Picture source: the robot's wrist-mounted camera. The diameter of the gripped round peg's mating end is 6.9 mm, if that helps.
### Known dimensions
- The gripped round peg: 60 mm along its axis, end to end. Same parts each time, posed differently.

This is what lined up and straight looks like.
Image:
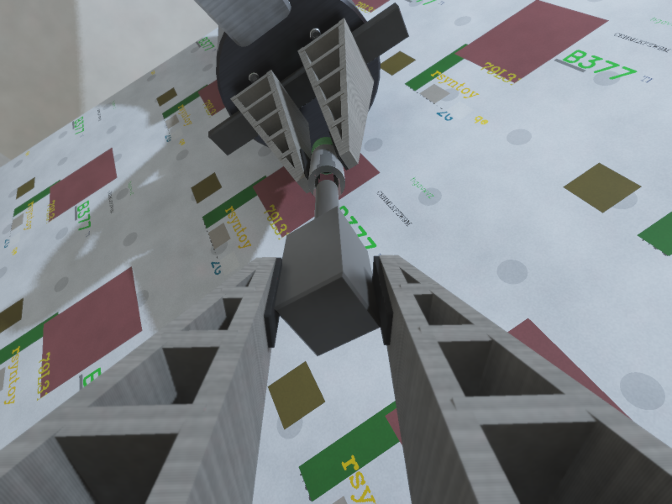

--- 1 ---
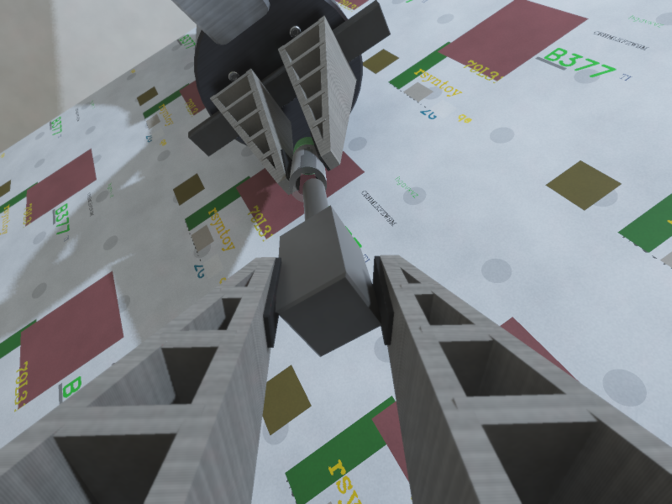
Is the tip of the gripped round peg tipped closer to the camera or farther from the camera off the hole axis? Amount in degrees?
0 deg
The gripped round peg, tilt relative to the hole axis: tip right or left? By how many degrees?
Left, 3 deg
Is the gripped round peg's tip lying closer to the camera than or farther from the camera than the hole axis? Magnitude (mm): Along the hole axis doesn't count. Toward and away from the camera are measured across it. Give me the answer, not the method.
0 mm
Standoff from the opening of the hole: 4 mm

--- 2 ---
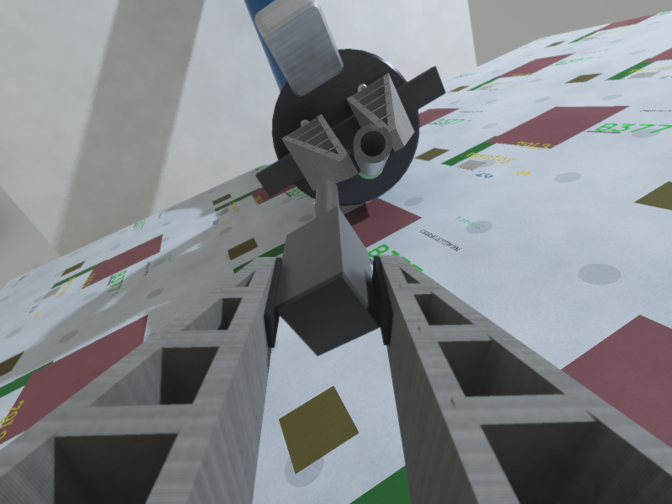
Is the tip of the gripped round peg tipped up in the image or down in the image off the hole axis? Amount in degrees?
Up, 26 deg
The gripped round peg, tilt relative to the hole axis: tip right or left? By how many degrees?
Left, 5 deg
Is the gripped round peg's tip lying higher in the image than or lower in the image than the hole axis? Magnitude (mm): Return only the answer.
Lower, 15 mm
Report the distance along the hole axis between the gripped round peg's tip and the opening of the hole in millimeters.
Unclear from nearly end-on: roughly 0 to 6 mm. A side view would settle it.
